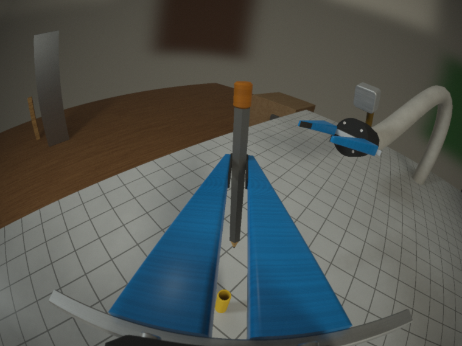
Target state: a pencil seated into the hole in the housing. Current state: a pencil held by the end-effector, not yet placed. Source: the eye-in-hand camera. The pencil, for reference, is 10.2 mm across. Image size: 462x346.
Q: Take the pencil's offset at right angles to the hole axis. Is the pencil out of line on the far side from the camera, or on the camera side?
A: On the far side from the camera, 34.9 mm.
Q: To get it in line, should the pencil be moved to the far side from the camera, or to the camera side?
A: To the camera side, 34.9 mm.
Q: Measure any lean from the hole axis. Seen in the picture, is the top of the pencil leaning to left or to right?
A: left
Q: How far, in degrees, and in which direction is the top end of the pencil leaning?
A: 6° to the left
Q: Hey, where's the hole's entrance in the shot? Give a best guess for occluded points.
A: (224, 295)
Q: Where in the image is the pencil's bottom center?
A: (234, 247)
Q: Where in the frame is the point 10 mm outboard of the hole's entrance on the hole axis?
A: (225, 291)
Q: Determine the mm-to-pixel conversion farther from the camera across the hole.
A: 0.9
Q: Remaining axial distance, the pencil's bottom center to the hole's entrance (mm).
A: Hard to tell at this size: roughly 28 to 50 mm. A closer look would help.
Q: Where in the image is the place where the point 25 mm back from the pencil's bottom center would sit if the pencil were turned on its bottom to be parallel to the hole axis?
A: (238, 231)
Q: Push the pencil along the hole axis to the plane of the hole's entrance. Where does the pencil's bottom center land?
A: (229, 266)
